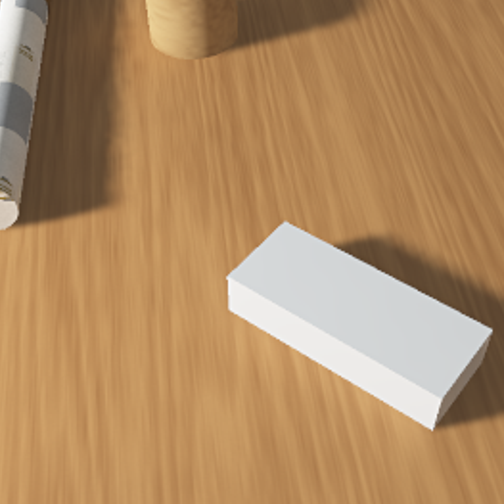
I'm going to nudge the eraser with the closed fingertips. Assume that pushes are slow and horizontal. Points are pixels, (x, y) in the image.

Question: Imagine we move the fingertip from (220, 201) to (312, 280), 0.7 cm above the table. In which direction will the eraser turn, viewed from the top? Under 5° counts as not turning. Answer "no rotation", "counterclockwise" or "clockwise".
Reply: no rotation
